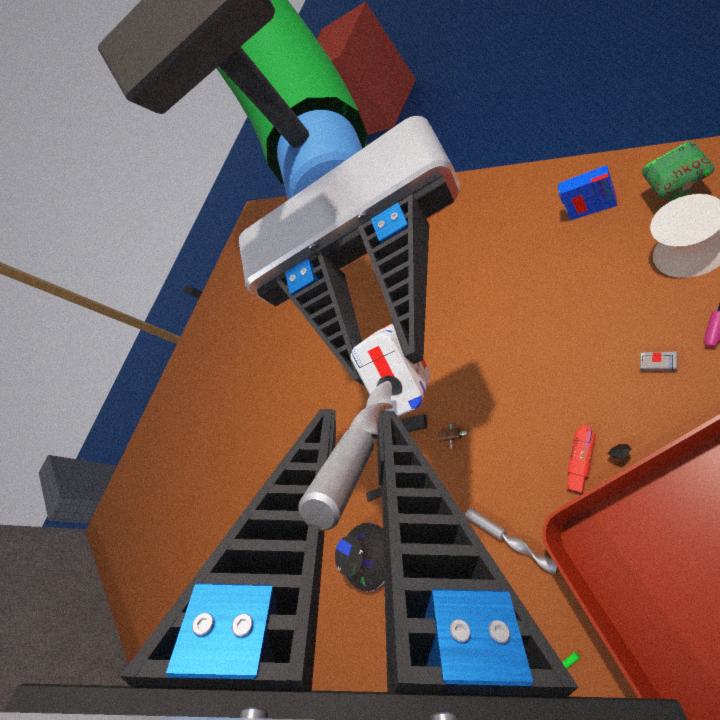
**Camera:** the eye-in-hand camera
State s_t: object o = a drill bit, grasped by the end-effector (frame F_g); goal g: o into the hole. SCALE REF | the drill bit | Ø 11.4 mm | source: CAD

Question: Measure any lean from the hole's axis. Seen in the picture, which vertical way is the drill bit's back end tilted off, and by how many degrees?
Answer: Down, 2.9°
